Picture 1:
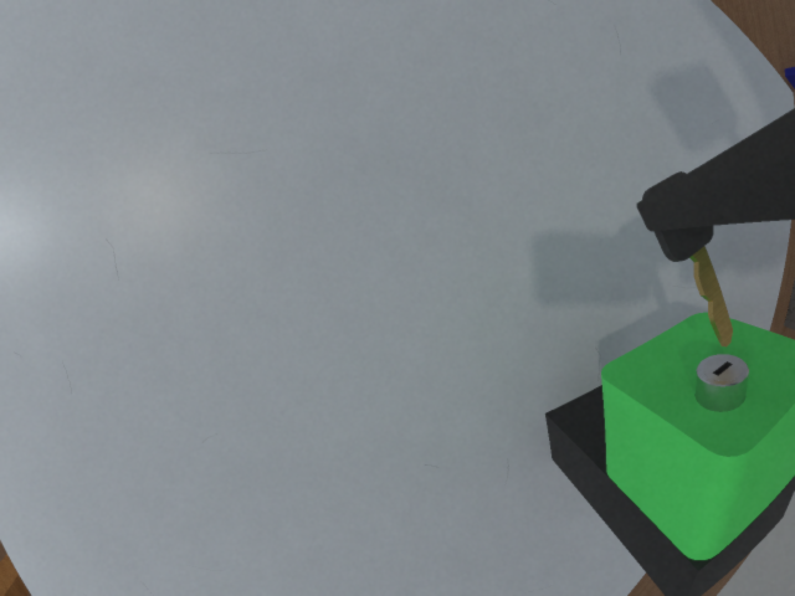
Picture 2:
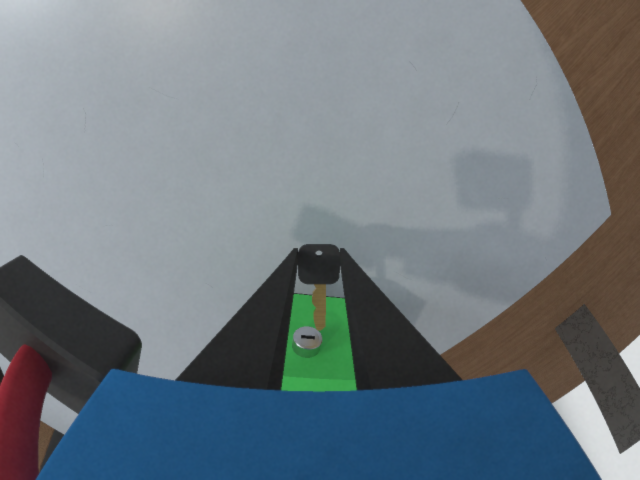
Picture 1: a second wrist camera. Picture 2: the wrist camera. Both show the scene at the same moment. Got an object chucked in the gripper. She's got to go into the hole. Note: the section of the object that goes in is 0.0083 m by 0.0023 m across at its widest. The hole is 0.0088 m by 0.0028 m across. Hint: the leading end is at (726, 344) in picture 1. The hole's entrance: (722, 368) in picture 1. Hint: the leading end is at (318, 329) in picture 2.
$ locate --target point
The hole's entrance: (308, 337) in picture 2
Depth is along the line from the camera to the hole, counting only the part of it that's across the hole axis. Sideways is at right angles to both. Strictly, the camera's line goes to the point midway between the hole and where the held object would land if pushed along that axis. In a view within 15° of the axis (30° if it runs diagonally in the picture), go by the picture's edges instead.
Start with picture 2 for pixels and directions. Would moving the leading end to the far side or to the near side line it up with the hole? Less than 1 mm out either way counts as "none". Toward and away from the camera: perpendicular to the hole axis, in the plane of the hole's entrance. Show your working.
Picture 2: leading end at (318, 329), hole at (308, 337)
Picture 1: leading end at (726, 344), hole at (722, 368)
Let g be the gap along the axis, d the offset away from picture 2's camera, and s the offset to the right in picture 2
s ≈ 5.6 mm
In picture 2 it looks 6.4 mm out along the axis: 0.62 g + 0.78 d - 0.02 s = 6.4
In picture 1 it looks 0.8 mm across the axis (right is positive): -0.7 d + 0.71 s = 0.8
Solving: g = 4.8 mm, d = 4.5 mm
=> near side

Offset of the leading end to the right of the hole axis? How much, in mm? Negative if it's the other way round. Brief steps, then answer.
Leading end at (318, 329), hole at (308, 337)
Gap along the axis ≈ 4.7 mm
Pushed straight in, it lands at (317, 333)
Its miss has a component of 8.8 px right
Scale that way ≈ 1.56 px/mm
Offset = 8.8 / 1.56 = 5.6 mm
=> 5.6

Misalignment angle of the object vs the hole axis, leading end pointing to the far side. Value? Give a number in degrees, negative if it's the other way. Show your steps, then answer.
If it were straight, the object would be seen about 41° from end-on
It's seen about 54° from end-on
Its back end leans 54 - 41 = 13° to the far side, so its leading end points to the near side
=> -13

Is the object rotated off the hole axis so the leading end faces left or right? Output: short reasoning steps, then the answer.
Leading end at (318, 329)
50 mm back along its center line: (318, 256)
If it were straight, that would be at (333, 269)
The difference has a component of 17.0 px left
At about 1.83 px/mm, that's 17.0 / 1.83 = 9.3 mm
Its back end leans asin(9.3 / 50) = 11° that way, so its leading end points right
=> right
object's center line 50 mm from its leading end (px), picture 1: (673, 200)
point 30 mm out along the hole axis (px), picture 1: (723, 278)
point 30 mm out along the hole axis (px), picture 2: (314, 305)
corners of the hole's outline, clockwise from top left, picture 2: (301, 334), (314, 336), (314, 339), (301, 338)
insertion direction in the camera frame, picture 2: [-0.15, 0.82, 0.55]
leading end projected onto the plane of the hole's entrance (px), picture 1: (725, 357)
